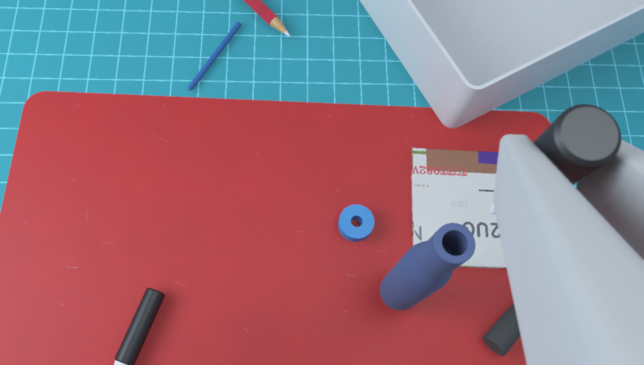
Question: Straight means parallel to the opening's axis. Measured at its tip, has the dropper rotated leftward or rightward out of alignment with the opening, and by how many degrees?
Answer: Rightward, 6°

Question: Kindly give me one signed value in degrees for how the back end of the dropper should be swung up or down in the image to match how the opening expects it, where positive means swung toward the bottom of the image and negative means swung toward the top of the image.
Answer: -5°

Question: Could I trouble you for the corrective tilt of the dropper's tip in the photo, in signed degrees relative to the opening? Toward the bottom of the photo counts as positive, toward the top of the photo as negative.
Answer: +5°

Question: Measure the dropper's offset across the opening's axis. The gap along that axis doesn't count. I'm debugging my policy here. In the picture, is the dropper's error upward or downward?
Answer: Downward

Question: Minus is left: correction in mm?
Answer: 9 mm
